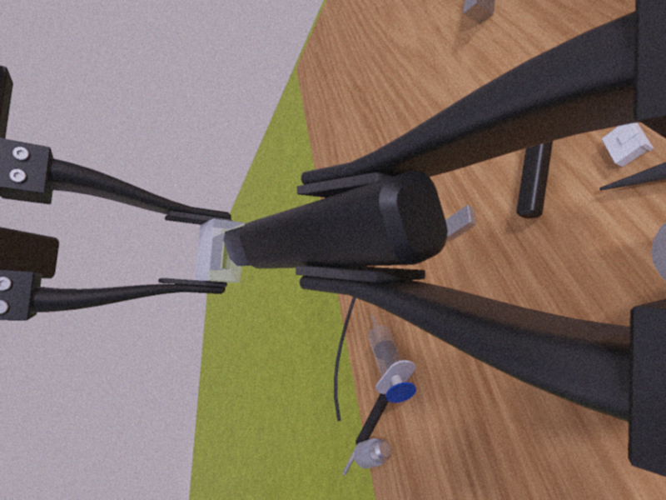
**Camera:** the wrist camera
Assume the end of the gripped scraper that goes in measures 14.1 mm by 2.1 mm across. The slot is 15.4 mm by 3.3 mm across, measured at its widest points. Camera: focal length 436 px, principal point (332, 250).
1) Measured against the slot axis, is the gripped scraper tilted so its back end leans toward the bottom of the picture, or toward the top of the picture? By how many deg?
Down, 1 degree
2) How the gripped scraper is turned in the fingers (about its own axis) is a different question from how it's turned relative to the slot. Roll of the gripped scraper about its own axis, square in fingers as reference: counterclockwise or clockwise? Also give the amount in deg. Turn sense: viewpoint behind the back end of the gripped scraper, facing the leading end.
Counterclockwise, 20 degrees
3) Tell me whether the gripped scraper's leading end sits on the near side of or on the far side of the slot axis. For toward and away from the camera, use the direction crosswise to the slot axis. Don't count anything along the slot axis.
Near side
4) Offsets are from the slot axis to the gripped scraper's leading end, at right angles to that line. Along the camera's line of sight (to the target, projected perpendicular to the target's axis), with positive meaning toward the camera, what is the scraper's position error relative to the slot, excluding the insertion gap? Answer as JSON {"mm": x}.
{"mm": 3.0}
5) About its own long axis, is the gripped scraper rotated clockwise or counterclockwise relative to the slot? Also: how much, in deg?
Counterclockwise, 25 degrees
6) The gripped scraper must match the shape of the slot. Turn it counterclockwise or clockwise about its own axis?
Clockwise
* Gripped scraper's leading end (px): (227, 249)
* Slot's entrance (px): (227, 250)
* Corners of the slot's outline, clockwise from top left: (225, 232), (232, 233), (229, 269), (222, 268)
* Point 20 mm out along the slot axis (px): (241, 247)
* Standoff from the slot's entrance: 11.6 mm
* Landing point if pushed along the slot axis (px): (220, 250)
